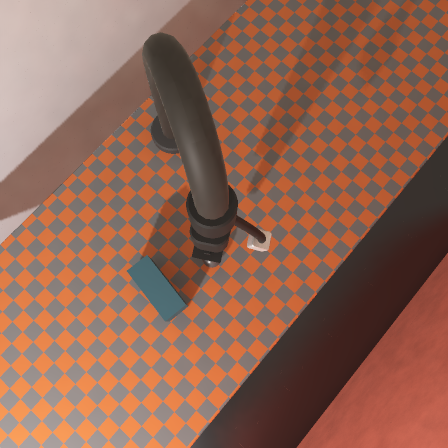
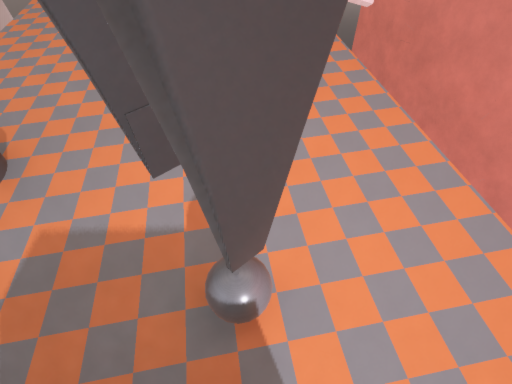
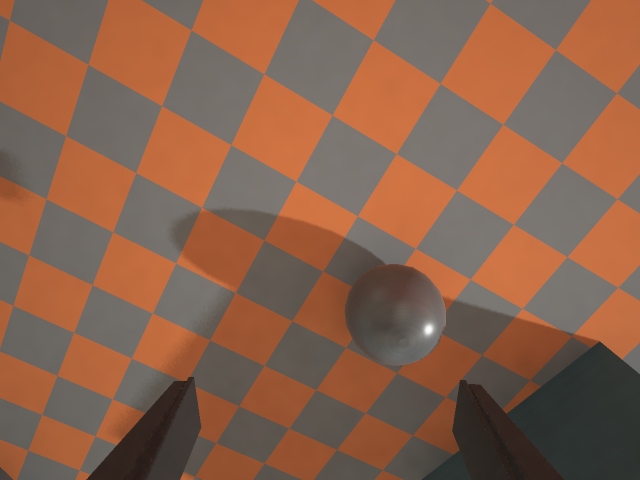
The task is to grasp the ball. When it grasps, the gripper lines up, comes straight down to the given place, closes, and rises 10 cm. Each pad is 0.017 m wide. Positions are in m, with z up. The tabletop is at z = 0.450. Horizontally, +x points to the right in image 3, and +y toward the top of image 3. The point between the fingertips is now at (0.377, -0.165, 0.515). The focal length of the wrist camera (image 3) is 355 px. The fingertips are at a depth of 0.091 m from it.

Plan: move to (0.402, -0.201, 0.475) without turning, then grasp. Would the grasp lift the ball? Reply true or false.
false

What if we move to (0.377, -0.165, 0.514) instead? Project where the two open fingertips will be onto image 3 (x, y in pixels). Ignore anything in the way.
(198, 401) and (455, 405)

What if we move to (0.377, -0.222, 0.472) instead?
(247, 433) and (403, 435)

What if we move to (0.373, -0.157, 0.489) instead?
(212, 322) and (419, 324)
